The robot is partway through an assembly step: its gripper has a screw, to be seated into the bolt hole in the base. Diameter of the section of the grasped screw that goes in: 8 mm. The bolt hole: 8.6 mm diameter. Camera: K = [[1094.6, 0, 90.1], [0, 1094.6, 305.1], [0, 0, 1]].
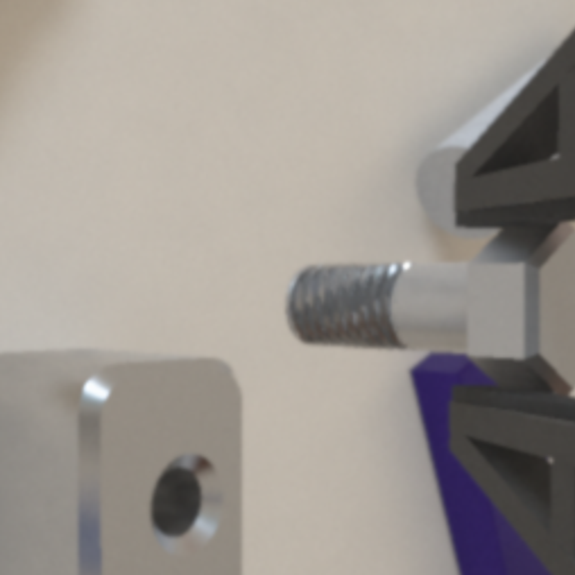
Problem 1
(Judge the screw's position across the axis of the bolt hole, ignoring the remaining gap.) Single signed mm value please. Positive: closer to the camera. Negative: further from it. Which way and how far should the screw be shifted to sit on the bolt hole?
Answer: -12
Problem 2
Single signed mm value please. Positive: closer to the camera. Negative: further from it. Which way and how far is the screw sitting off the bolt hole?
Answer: 12
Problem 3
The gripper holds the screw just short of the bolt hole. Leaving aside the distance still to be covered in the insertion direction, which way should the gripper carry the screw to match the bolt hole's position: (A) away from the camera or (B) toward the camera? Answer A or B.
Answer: A
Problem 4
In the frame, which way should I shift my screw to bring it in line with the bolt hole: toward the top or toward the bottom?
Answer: bottom
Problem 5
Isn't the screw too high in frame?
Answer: Yes
